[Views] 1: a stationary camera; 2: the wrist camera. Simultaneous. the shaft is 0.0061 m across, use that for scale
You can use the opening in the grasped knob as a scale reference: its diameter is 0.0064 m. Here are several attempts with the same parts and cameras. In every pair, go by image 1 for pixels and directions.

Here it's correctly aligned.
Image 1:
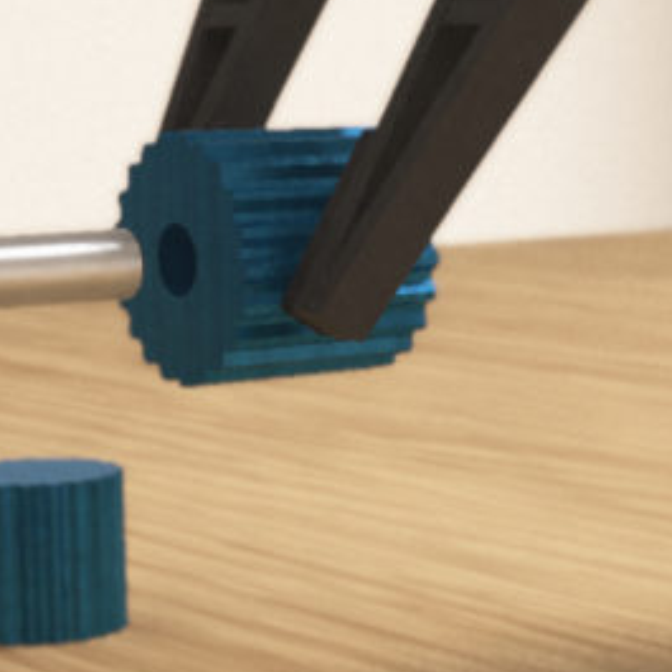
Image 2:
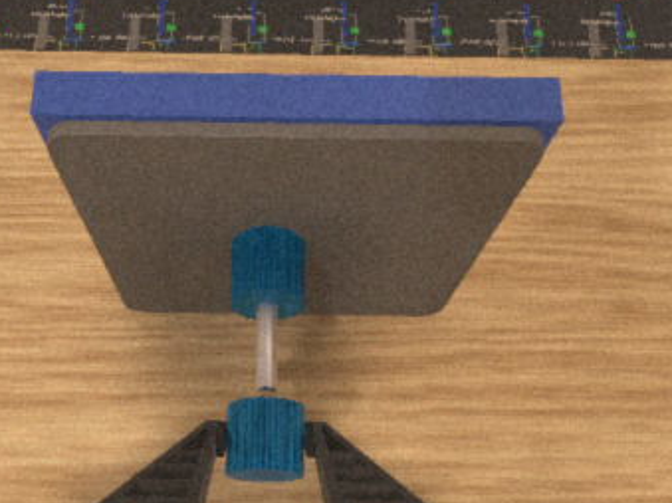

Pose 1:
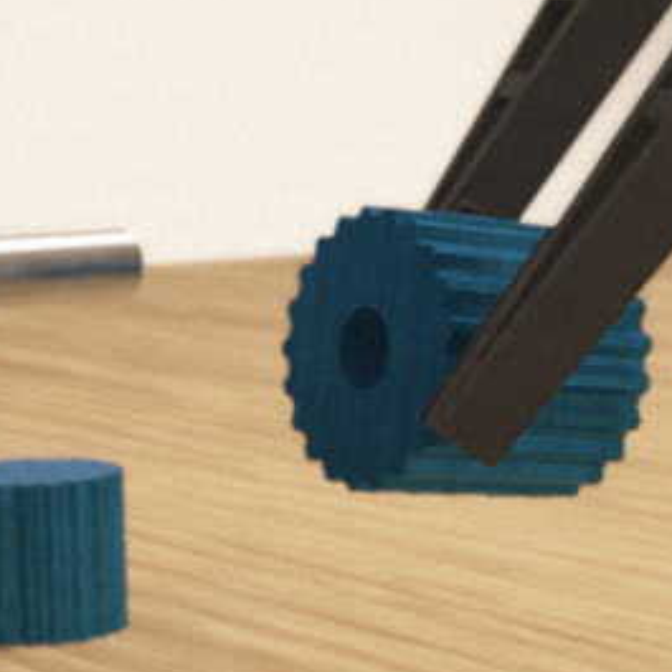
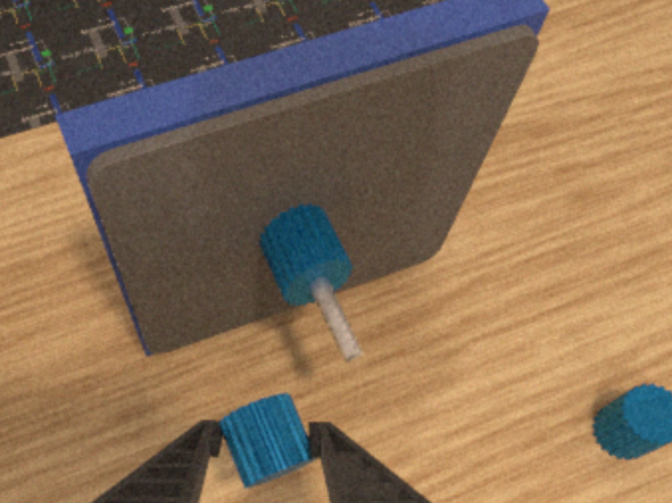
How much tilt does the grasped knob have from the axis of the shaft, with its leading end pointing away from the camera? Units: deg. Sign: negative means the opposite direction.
-2

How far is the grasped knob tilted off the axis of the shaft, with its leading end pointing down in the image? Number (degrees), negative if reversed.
-8

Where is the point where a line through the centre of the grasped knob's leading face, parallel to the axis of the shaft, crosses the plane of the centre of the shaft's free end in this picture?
(345,350)

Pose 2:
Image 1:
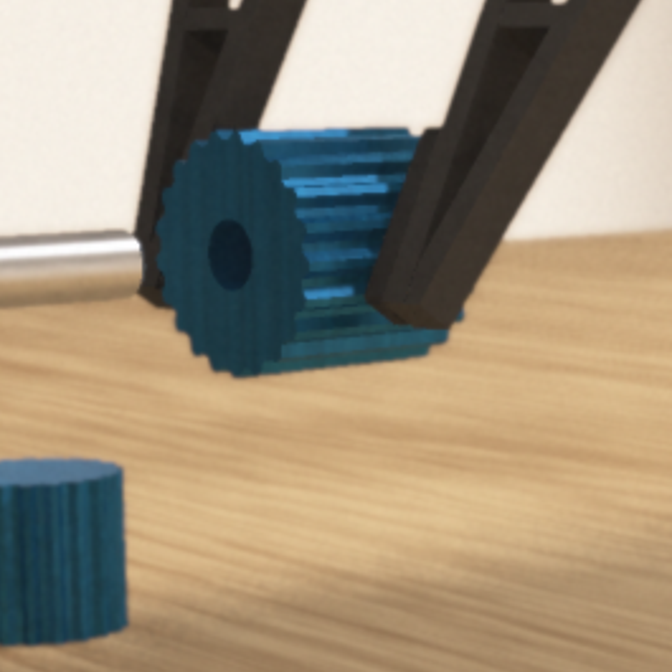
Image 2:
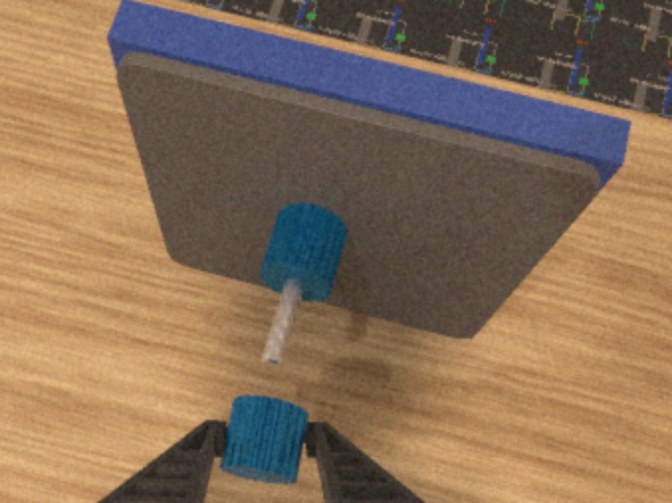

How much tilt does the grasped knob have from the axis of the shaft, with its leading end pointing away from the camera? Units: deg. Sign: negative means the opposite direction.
-5

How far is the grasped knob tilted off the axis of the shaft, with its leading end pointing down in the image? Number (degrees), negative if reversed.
0

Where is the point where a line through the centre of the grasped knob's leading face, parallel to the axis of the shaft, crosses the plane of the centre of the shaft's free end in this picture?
(109,263)

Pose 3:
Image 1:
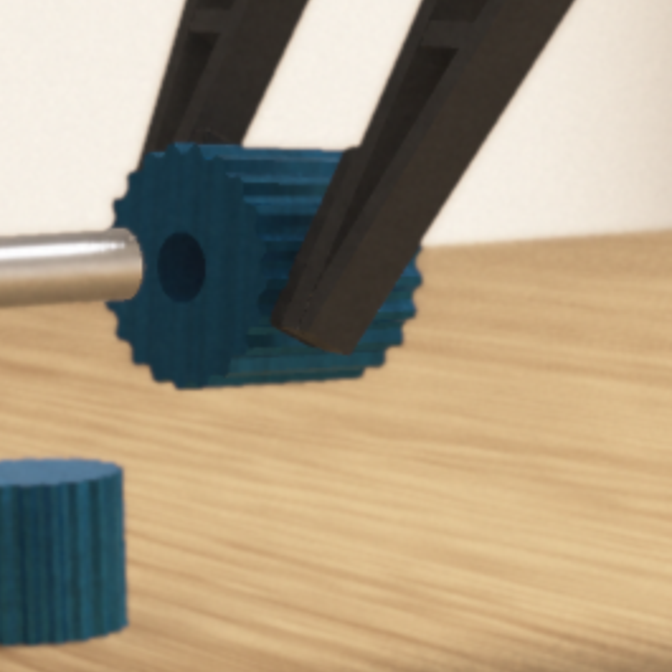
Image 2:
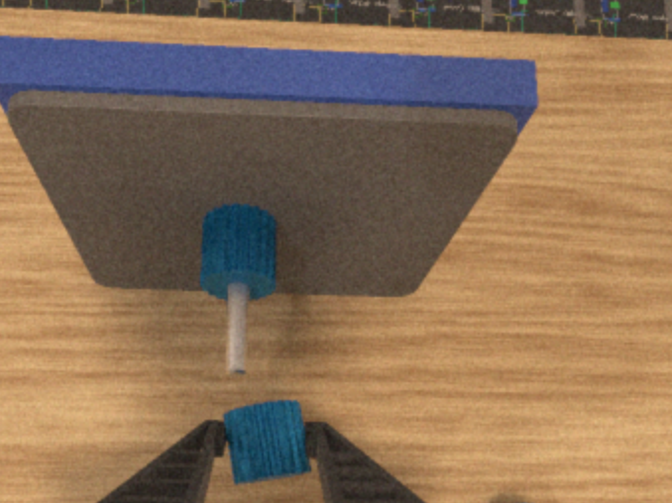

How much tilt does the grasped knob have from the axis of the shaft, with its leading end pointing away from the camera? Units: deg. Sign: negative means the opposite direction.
-11

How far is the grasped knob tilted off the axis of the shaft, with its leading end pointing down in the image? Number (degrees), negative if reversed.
-2

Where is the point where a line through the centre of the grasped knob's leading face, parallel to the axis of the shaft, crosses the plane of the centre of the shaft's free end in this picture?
(87,273)
